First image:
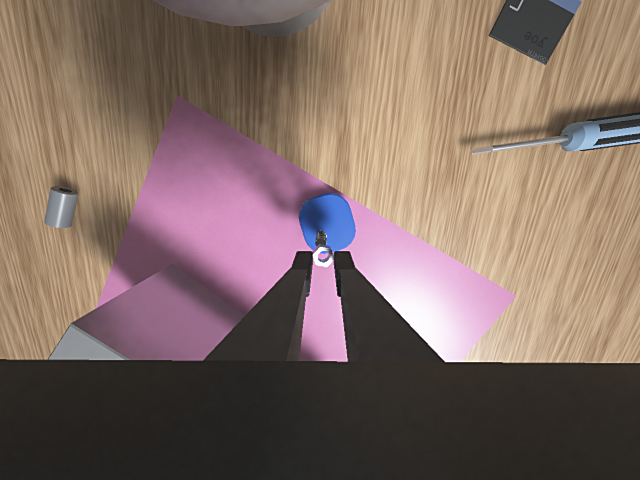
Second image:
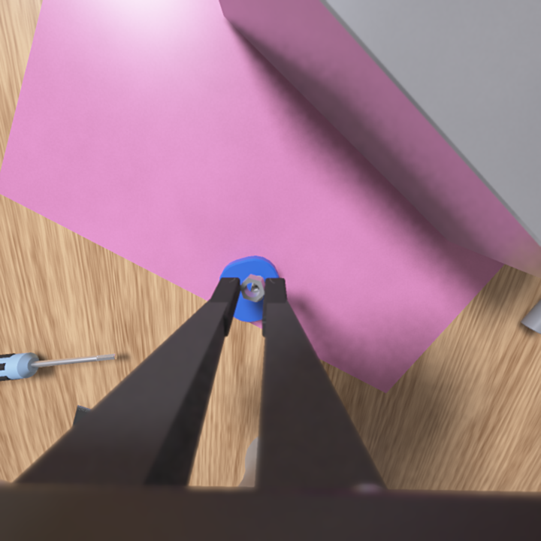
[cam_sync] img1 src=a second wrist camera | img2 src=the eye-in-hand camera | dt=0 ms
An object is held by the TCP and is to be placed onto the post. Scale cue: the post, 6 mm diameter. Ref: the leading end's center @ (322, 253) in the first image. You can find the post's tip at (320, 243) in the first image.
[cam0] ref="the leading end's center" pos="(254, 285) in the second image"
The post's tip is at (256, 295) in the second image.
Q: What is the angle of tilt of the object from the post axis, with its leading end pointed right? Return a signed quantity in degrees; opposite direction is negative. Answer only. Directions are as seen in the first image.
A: -7.4

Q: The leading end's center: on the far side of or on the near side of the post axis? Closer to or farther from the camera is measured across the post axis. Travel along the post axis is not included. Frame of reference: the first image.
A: Far side

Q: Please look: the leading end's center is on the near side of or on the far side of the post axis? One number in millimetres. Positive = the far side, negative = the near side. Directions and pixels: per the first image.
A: 5.1
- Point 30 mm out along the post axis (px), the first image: (320, 263)
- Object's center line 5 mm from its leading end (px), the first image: (323, 256)
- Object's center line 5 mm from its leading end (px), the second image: (252, 290)
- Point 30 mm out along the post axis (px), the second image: (251, 332)
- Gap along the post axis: 0.8 mm
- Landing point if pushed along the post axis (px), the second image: (254, 285)
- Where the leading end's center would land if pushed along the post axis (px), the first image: (322, 253)
